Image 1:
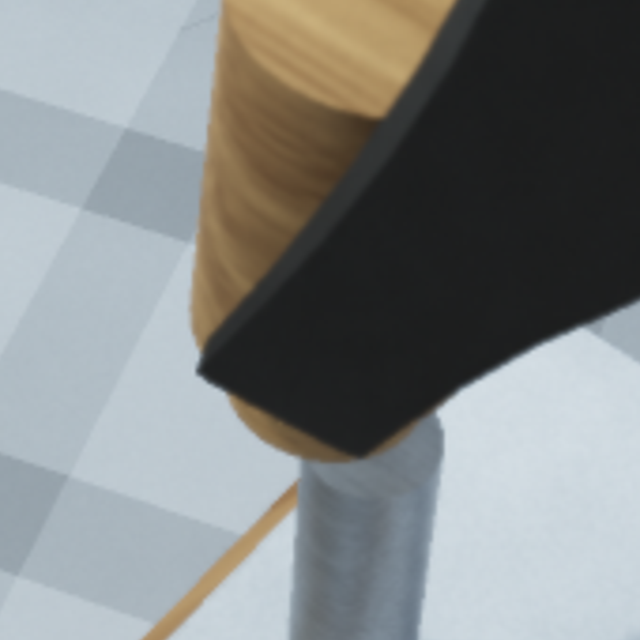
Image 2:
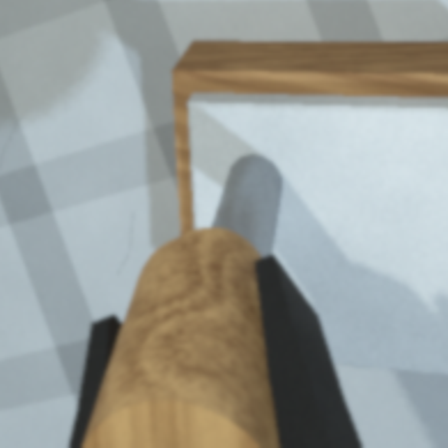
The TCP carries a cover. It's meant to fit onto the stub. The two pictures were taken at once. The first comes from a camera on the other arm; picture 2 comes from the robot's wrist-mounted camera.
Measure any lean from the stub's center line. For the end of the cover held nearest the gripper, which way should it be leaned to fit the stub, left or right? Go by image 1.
left
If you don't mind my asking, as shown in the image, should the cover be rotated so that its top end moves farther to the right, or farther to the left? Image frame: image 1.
Its top end should move 3.0° farther to the left.
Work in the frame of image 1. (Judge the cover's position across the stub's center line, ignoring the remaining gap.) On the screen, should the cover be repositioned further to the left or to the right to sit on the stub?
It should be repositioned further to the right.
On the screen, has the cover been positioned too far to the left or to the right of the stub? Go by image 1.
It has been positioned too far to the left.
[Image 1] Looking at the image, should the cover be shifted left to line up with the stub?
No
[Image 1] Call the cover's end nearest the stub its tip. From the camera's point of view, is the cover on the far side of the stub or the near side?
The far side
